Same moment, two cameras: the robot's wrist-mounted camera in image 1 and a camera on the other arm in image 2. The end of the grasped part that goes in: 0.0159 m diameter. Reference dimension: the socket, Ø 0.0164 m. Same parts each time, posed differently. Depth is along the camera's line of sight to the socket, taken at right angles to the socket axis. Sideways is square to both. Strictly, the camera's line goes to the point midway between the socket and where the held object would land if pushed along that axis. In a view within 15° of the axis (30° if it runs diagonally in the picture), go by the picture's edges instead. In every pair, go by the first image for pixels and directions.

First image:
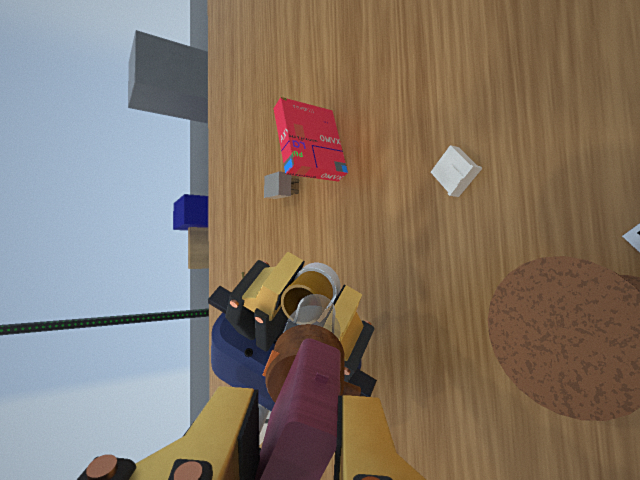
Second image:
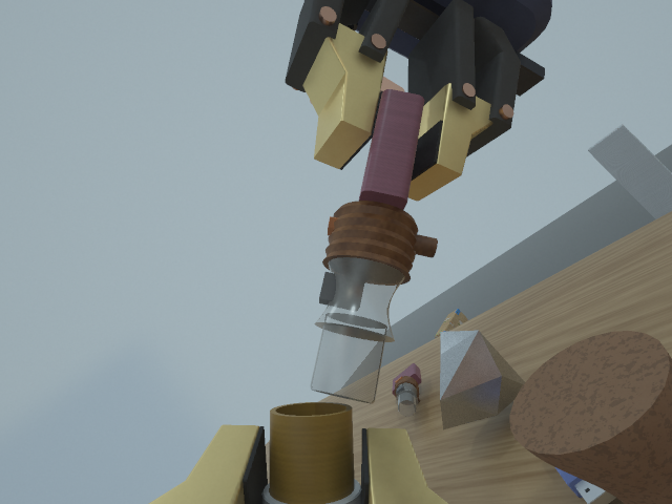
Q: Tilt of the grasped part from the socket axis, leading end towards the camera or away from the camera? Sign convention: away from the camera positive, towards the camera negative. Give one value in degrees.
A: 8

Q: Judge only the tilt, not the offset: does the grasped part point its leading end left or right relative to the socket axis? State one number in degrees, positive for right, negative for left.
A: -12
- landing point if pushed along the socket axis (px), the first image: (317, 308)
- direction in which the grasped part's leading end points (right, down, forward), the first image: [0.07, -0.29, 0.96]

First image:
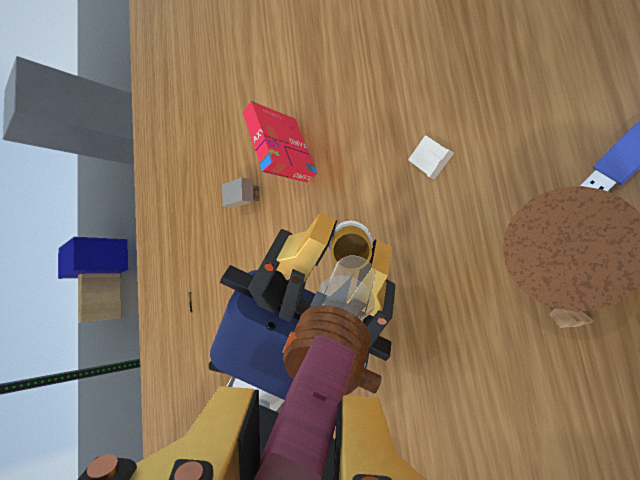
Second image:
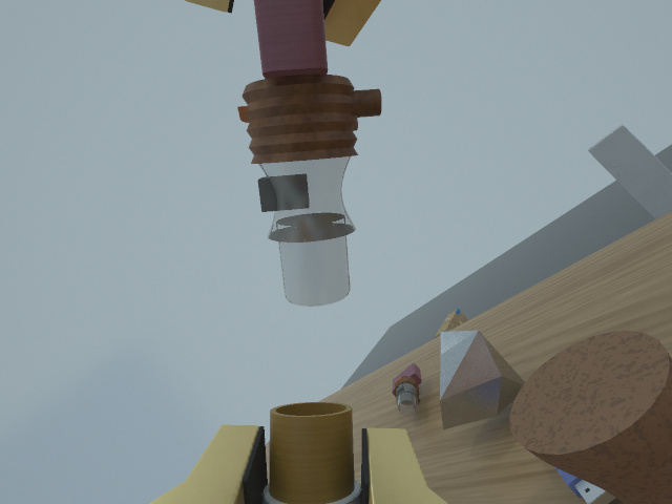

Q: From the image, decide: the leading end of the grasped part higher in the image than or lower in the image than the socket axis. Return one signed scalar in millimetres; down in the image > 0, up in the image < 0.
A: 2

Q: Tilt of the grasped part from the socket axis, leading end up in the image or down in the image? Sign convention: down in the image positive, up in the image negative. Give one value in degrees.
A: -23

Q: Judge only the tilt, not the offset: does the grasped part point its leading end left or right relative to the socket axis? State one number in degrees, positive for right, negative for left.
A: 14
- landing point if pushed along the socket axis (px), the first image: (353, 256)
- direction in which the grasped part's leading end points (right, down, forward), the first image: [0.29, -0.55, 0.78]

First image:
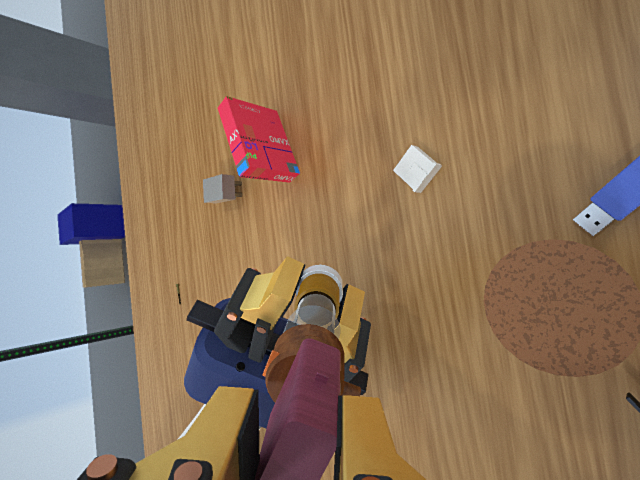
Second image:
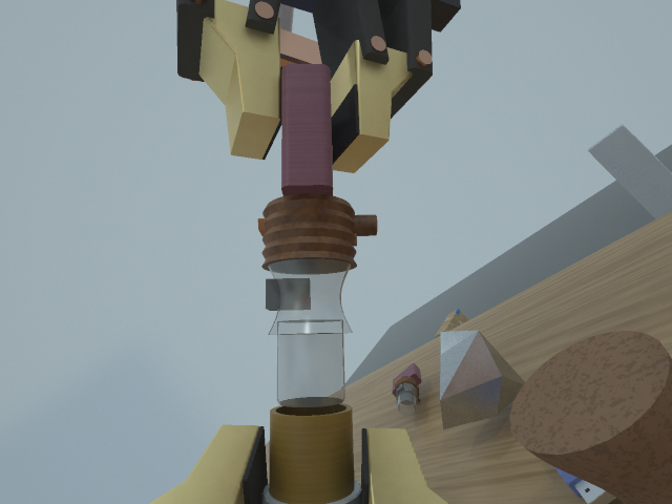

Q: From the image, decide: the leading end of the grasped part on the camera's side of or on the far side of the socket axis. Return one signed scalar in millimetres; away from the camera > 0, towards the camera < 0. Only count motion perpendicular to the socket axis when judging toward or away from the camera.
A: 0

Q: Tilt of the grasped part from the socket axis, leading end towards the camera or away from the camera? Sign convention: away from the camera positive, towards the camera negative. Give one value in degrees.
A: 0

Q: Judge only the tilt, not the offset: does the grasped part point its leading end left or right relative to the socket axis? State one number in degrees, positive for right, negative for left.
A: 0
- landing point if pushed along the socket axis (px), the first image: (316, 309)
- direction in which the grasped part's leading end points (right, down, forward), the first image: [0.07, -0.29, 0.96]

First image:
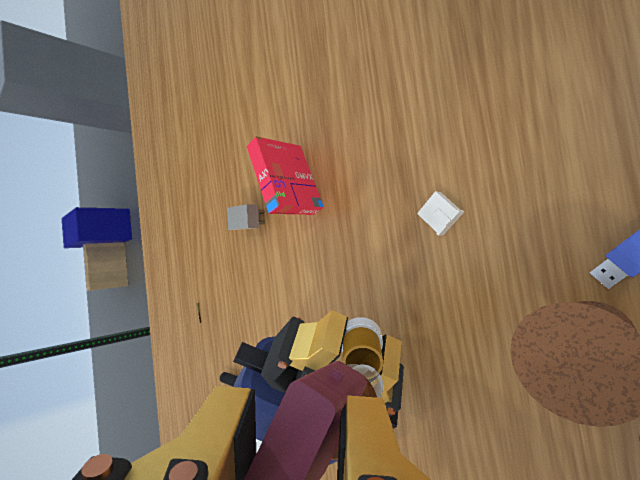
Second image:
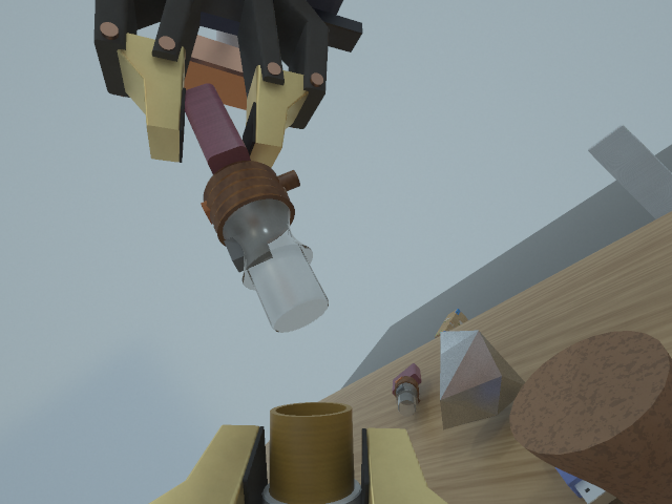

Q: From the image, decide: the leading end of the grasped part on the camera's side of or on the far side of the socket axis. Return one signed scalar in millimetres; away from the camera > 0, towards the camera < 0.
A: -5

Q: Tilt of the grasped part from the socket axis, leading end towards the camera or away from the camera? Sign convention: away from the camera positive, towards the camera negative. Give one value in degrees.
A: 28

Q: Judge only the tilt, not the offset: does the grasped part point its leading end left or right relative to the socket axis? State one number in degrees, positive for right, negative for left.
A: 14
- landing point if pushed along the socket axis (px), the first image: (362, 354)
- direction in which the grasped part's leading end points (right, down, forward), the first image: [0.33, 0.16, 0.93]

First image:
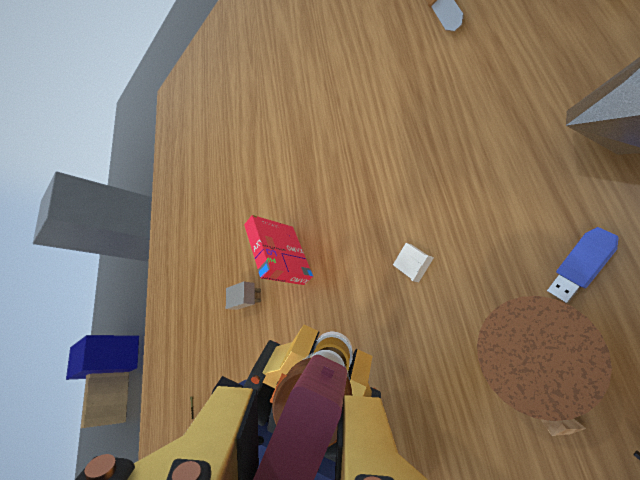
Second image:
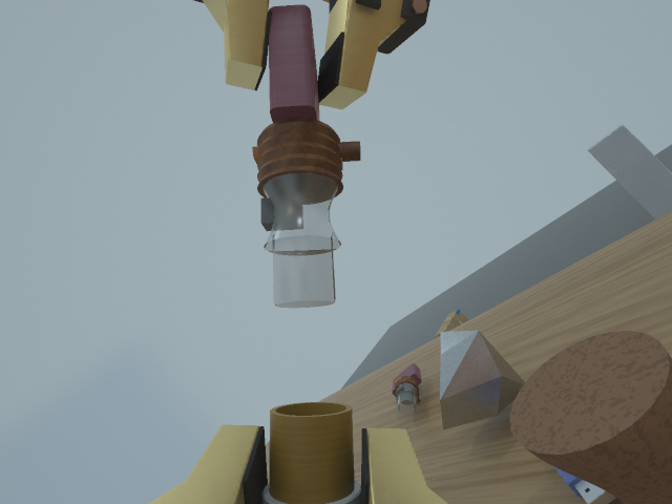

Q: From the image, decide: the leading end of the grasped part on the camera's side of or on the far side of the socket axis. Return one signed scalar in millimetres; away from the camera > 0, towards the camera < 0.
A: -5

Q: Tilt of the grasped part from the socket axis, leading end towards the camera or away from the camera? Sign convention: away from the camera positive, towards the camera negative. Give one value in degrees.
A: 2

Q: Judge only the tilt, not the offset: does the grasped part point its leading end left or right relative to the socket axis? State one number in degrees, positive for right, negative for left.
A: 2
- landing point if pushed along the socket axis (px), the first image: (330, 353)
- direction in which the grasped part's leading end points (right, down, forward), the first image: [0.12, 0.09, 0.99]
